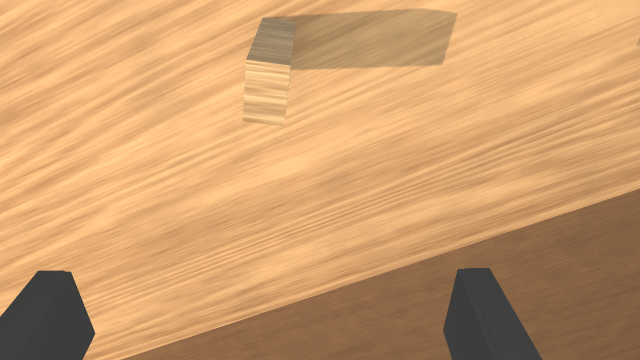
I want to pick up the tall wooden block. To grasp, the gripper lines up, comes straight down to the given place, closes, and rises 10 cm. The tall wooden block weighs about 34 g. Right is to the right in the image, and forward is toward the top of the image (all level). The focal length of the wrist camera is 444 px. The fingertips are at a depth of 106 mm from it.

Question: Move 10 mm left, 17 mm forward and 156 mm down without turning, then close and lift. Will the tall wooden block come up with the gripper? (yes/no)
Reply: yes
